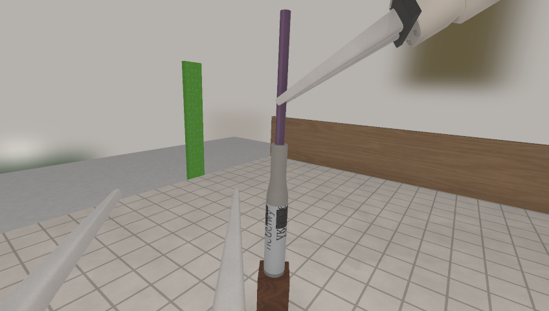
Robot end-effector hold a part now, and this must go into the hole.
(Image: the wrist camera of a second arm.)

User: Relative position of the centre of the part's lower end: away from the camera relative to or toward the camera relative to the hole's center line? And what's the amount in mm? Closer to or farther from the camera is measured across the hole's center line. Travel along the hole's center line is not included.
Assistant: Hard to tell from this view: probably between 15.0 mm toward and 6.0 mm away. A closer look or another angle would help.
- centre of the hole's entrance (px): (279, 144)
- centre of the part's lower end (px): (279, 144)
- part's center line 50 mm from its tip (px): (281, 91)
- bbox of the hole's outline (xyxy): [274, 143, 284, 145]
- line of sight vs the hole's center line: 79°
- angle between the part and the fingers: 56°
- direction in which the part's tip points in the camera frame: [-0.04, 0.97, 0.24]
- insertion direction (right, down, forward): [-0.04, 0.97, 0.24]
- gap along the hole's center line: 0.2 mm
